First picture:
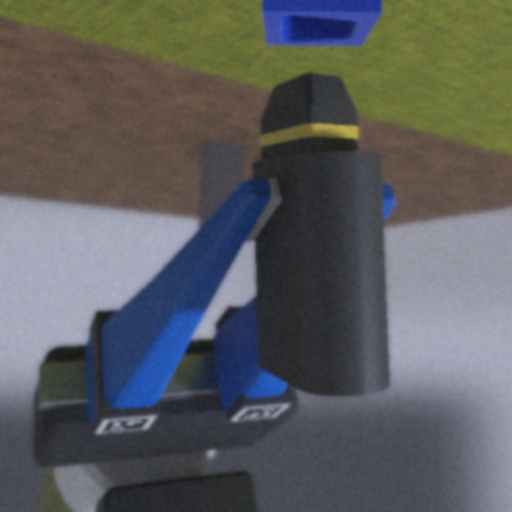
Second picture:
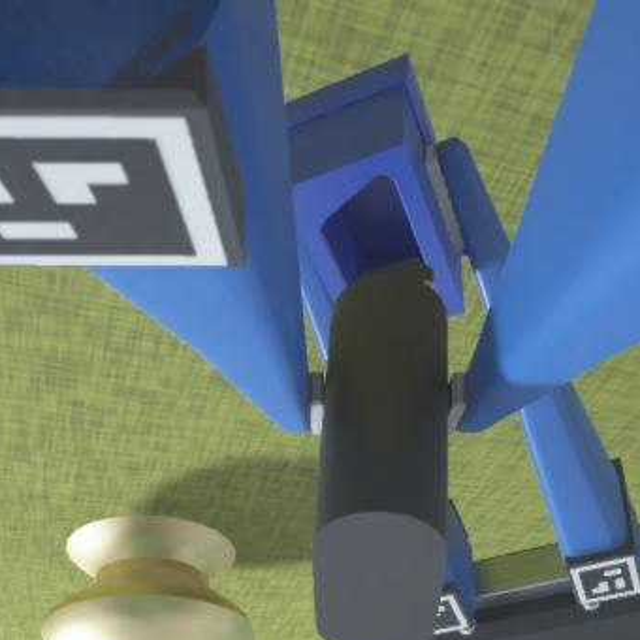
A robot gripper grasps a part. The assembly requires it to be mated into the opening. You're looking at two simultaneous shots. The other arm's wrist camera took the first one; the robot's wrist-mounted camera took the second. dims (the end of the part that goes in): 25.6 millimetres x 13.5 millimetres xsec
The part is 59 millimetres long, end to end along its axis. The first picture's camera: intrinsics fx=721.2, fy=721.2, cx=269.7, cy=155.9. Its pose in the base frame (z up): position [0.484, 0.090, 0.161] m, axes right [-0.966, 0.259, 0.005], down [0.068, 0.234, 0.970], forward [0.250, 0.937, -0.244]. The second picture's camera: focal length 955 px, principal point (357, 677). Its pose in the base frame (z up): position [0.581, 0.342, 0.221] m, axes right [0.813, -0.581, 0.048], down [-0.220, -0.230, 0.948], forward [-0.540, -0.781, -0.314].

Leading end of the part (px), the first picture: (309, 80)
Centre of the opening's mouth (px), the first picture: (317, 30)
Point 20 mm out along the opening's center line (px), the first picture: (316, 126)
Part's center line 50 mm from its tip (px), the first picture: (318, 327)
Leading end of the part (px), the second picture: (389, 301)
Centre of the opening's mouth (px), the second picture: (377, 255)
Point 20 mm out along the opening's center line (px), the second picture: (376, 333)
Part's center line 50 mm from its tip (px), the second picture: (379, 541)
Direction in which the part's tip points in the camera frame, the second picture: [0.04, -0.88, 0.47]
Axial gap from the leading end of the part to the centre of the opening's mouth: 11 mm
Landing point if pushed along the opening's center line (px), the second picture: (389, 260)
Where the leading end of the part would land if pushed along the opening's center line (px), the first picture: (310, 28)

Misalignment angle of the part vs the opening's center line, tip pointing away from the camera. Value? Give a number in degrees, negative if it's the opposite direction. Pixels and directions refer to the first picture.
2

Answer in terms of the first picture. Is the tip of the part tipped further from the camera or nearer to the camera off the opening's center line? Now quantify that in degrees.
Further, 2 deg

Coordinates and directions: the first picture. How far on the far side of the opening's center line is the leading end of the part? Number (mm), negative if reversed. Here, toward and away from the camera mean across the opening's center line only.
-2

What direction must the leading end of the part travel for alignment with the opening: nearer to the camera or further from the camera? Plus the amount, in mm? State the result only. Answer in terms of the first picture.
Further, 2 mm

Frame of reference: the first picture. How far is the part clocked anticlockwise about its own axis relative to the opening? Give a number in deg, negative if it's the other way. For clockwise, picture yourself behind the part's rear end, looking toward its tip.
-22

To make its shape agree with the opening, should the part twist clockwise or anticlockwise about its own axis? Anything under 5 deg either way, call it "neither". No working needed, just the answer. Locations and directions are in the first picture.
Anticlockwise

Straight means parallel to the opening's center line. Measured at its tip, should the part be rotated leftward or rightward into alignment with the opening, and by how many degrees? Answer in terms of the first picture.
Rightward, 3°
